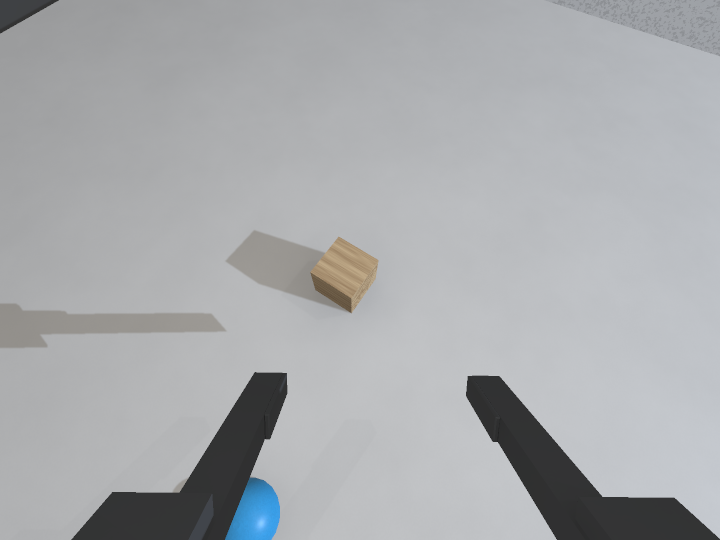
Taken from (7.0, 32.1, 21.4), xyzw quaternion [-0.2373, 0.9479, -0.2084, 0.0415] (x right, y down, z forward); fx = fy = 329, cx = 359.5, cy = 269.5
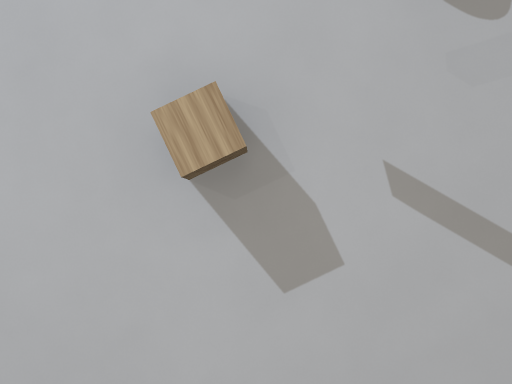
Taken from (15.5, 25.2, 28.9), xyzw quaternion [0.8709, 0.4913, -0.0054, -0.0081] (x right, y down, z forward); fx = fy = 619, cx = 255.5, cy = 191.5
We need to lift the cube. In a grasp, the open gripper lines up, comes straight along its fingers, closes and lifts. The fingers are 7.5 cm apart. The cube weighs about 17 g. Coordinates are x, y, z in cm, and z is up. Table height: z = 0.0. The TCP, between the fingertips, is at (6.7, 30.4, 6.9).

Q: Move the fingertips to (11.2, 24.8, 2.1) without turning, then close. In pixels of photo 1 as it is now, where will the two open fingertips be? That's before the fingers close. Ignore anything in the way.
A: (289, 273) and (406, 275)

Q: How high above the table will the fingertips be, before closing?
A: 2.1 cm

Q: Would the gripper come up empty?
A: No
